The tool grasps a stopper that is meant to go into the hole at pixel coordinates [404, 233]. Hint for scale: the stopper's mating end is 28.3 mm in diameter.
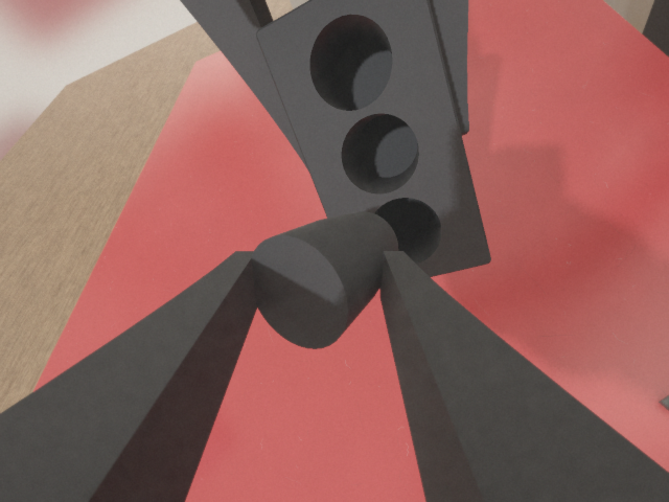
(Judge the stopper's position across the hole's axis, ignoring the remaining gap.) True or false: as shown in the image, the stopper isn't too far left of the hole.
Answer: False
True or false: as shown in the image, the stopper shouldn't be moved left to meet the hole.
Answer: True
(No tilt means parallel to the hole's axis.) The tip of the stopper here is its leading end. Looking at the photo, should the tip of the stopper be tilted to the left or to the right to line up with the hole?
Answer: To the left.
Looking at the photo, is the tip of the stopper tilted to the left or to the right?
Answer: To the right.
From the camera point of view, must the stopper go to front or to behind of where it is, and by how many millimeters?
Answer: To behind, 2 mm
